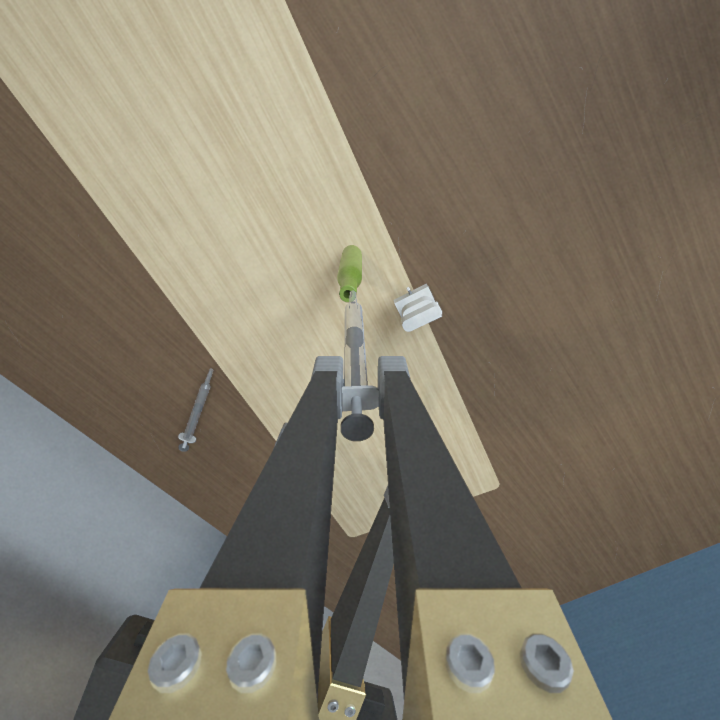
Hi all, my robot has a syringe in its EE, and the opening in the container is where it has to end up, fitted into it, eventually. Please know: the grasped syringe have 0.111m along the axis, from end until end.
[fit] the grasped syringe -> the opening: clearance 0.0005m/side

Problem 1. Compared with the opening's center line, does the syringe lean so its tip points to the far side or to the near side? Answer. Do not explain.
Near side
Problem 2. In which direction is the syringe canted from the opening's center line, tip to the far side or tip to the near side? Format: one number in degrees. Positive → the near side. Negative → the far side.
6
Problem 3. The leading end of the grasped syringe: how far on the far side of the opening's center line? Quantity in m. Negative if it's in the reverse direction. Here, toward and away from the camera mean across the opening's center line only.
-0.0038
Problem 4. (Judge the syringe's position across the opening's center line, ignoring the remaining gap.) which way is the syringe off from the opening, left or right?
right
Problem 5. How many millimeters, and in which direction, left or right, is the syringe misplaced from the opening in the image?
2.9 mm, right
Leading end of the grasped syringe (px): (352, 293)
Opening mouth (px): (347, 294)
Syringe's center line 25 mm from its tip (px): (353, 312)
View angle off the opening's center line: 17°
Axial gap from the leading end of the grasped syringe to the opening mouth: 0.0101 m
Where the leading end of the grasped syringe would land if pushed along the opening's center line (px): (353, 288)
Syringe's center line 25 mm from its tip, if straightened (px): (352, 307)
